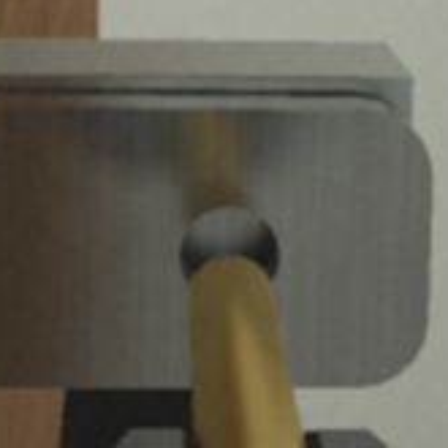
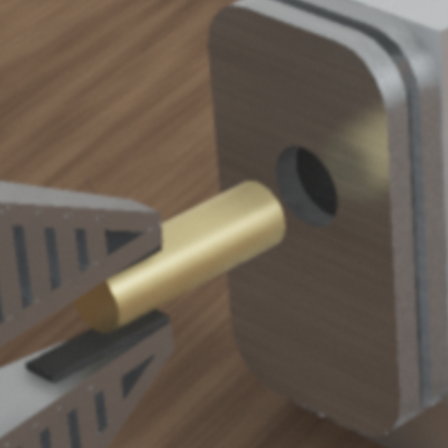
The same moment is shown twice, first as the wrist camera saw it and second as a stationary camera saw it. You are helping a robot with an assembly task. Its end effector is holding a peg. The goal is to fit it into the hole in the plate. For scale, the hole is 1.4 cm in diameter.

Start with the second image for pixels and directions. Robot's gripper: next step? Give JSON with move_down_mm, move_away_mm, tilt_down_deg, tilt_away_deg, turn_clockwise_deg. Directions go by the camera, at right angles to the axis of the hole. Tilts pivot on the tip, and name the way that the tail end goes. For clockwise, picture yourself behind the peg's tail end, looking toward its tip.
{"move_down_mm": -0.5, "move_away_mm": -0.7, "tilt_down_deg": 0, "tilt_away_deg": 0, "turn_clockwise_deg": 0}
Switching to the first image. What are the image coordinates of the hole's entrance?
(229, 256)
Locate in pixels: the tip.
(230, 297)
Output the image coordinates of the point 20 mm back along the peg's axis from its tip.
(245, 412)
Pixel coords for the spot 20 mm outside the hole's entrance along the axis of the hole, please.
(243, 350)
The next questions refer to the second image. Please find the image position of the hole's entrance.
(306, 186)
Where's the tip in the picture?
(259, 213)
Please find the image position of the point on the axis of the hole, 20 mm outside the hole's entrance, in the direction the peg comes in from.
(214, 233)
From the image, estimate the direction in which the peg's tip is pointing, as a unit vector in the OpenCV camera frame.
[0.60, -0.39, 0.70]
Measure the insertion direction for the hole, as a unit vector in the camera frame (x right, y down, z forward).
[0.60, -0.39, 0.70]
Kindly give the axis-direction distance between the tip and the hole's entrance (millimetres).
10 mm
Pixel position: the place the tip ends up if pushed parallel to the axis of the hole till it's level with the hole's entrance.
(305, 190)
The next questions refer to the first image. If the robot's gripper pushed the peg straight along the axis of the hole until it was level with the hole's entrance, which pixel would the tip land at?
(224, 254)
